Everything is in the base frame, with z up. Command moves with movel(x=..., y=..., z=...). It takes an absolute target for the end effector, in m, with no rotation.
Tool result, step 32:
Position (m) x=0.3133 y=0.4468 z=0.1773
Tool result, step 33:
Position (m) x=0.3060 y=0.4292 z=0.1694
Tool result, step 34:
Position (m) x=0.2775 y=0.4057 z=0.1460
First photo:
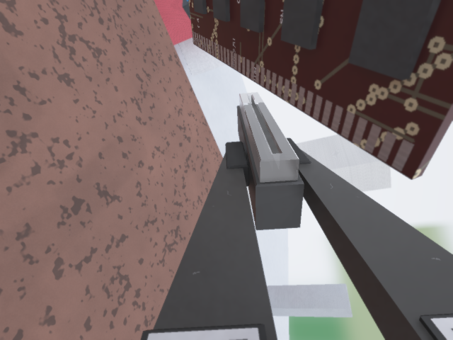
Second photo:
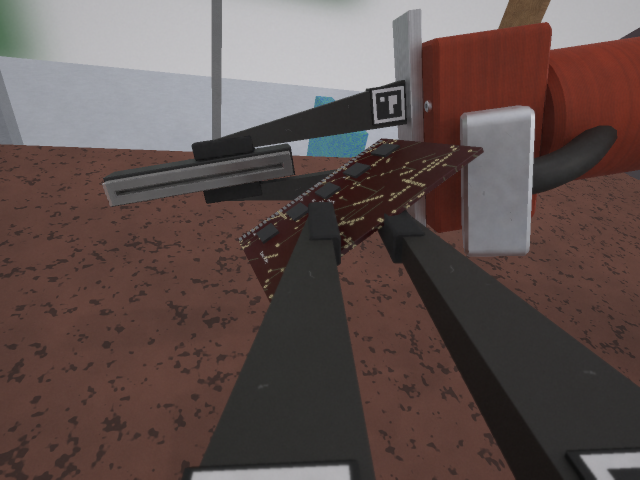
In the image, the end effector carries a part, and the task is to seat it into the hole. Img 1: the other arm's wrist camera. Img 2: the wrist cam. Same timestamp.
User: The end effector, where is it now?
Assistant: x=0.2775 y=0.4057 z=0.1460
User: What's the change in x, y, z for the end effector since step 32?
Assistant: x=-0.0358 y=-0.0411 z=-0.0313
